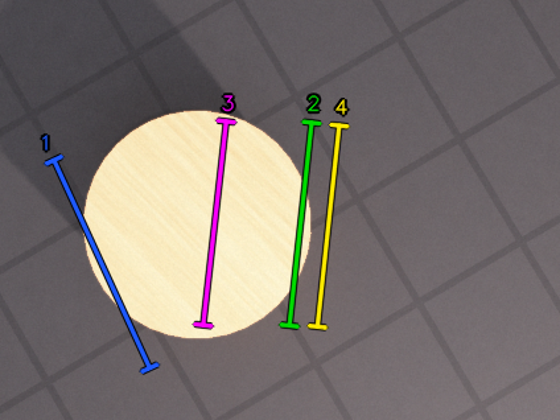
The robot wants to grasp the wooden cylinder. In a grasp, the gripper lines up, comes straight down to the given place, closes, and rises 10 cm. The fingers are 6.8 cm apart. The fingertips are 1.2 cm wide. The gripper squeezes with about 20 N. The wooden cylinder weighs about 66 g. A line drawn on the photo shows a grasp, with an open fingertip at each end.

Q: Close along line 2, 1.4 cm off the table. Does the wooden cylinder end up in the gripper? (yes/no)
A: no
